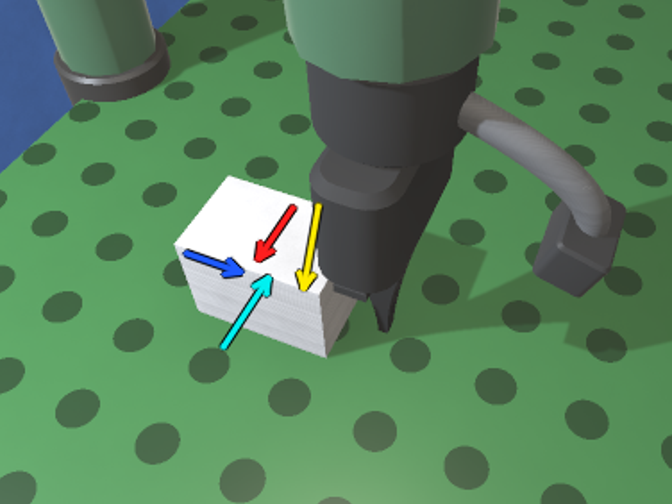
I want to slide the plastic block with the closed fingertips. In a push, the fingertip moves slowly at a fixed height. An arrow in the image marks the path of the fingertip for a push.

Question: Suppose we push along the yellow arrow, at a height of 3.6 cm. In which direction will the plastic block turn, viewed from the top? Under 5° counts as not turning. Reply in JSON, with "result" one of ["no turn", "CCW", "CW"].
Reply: {"result": "CW"}
